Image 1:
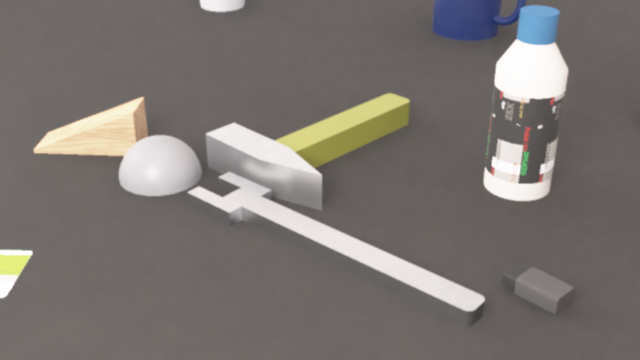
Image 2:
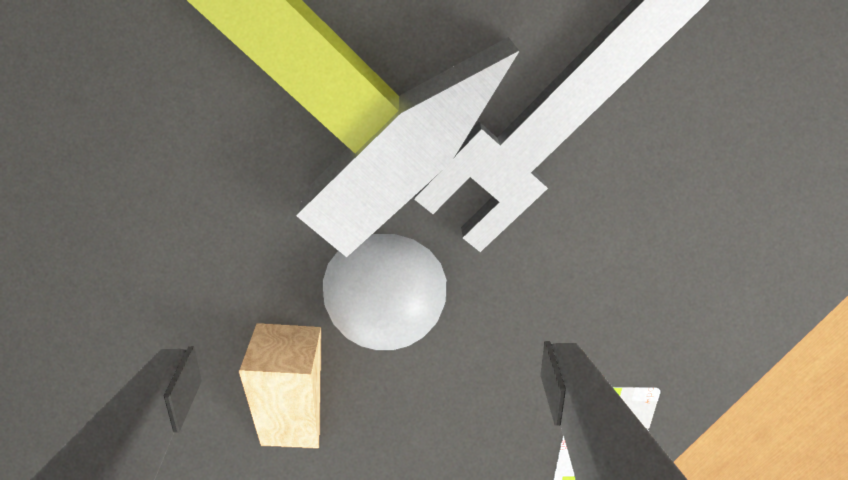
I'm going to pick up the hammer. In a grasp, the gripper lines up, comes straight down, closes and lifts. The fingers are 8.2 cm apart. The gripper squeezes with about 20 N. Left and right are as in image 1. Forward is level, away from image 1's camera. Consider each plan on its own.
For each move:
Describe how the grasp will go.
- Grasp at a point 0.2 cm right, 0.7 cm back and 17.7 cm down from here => A finger hits the wrench on the way in.
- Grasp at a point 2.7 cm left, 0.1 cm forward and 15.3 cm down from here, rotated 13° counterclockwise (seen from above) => It slips out as the fingers close.
